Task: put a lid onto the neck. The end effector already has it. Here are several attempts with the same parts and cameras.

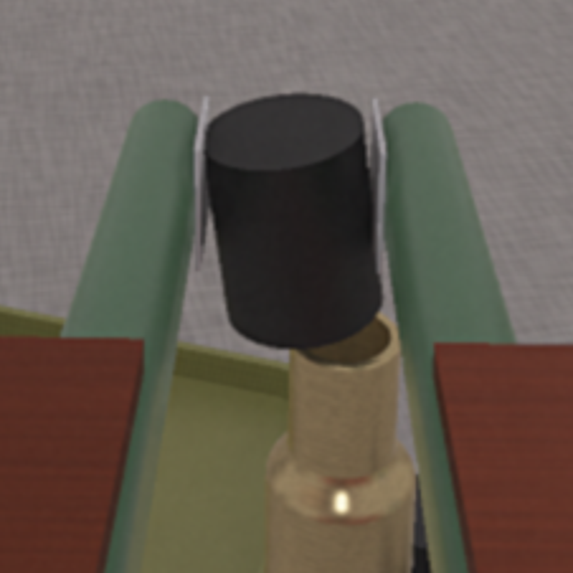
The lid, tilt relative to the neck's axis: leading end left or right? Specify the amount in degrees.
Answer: Right, 8 degrees
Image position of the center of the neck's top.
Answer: (345, 334)
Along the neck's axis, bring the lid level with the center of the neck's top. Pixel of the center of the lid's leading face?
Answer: (304, 331)
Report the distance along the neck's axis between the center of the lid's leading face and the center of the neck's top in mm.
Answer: 4 mm

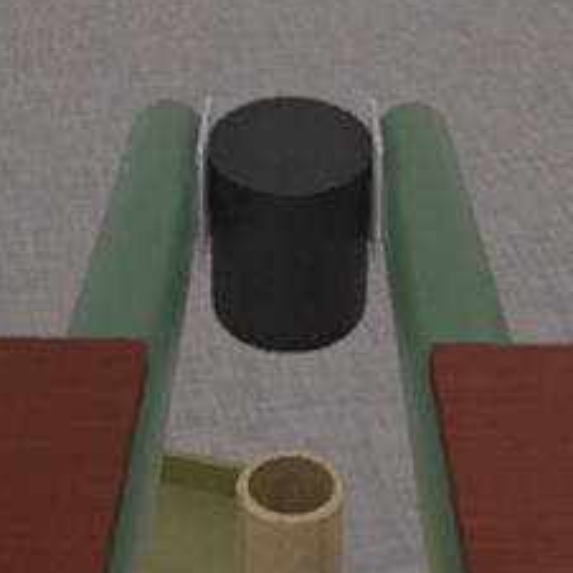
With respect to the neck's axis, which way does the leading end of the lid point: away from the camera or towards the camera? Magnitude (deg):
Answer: Away, 11 degrees
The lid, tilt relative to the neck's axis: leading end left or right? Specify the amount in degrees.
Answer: 0 degrees
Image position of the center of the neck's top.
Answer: (291, 484)
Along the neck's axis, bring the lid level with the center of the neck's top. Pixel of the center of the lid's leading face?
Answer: (287, 467)
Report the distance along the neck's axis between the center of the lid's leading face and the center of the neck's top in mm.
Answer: 26 mm

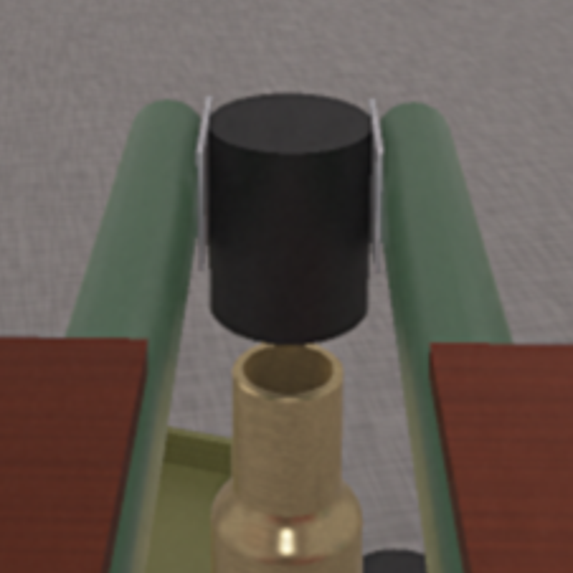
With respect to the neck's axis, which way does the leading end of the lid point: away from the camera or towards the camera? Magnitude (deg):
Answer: 0 degrees
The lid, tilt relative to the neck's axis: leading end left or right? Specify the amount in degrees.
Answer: 0 degrees
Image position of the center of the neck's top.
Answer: (288, 368)
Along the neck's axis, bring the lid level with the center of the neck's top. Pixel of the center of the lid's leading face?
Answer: (288, 368)
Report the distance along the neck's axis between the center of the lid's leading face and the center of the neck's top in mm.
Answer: 9 mm

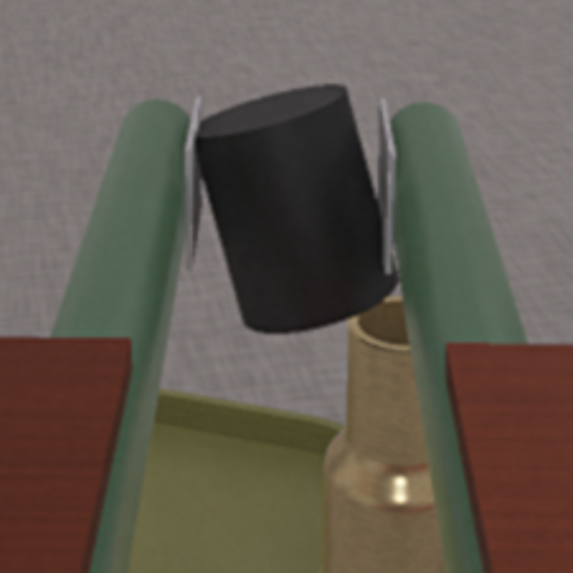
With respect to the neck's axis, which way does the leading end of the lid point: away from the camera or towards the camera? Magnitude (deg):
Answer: Towards, 9 degrees
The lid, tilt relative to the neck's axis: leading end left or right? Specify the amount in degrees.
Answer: Right, 16 degrees
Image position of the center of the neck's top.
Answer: (402, 322)
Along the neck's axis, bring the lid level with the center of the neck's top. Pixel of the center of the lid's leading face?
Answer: (320, 358)
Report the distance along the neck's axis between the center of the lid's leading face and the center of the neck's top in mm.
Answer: 8 mm

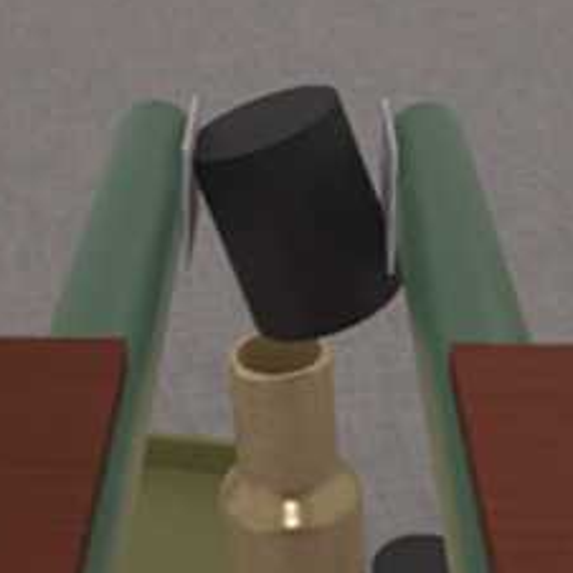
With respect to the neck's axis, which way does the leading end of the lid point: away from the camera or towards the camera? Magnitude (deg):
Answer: Towards, 2 degrees
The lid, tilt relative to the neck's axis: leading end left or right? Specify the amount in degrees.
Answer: Right, 16 degrees
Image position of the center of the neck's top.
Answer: (279, 352)
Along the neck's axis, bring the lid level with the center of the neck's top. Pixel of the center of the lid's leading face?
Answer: (337, 396)
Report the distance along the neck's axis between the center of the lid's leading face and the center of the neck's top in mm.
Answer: 14 mm

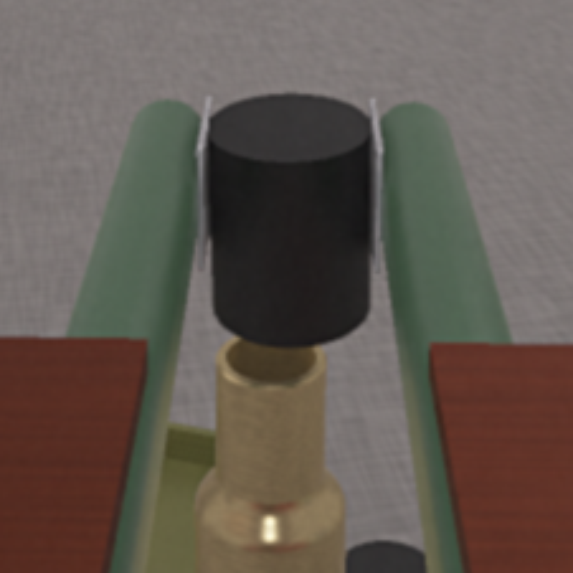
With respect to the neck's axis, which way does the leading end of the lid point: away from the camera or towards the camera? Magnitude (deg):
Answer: Away, 3 degrees
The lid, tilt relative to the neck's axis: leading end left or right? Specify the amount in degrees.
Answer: Right, 1 degree
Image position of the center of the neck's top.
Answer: (271, 356)
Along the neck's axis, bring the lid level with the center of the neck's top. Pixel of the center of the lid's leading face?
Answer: (291, 357)
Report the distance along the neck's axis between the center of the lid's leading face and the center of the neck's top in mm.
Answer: 7 mm

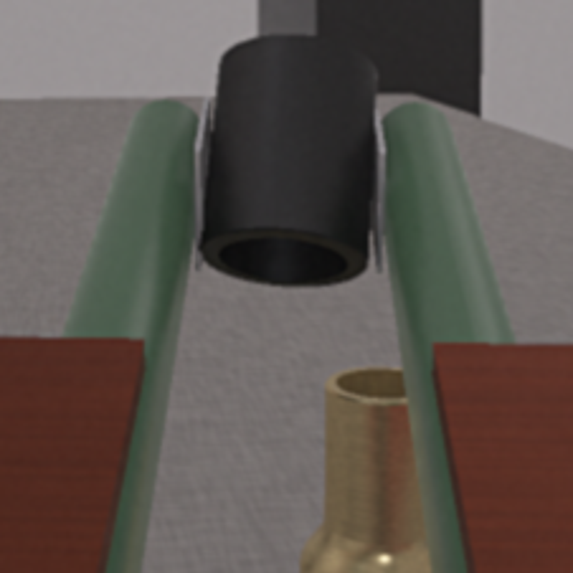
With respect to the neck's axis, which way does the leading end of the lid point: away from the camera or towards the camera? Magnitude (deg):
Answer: Towards, 32 degrees
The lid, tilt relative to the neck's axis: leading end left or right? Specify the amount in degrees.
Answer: Left, 3 degrees
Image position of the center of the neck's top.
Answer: (383, 383)
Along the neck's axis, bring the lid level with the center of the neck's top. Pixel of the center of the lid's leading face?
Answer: (282, 398)
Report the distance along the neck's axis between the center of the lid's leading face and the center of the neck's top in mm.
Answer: 16 mm
